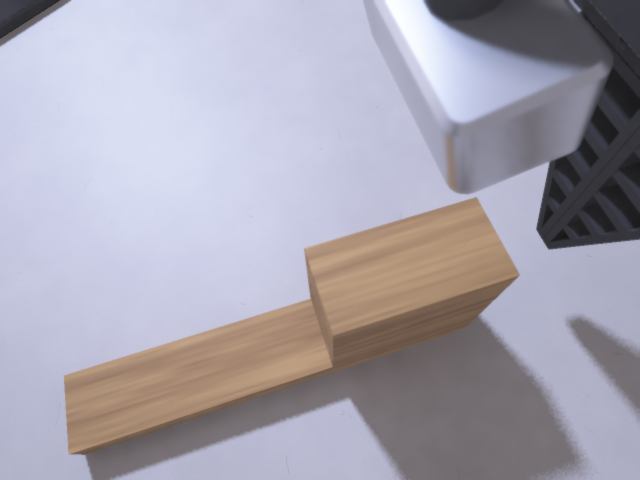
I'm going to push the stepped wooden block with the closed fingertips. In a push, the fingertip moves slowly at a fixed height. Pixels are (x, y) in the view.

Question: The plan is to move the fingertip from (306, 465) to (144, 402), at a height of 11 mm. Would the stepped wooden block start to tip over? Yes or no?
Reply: No
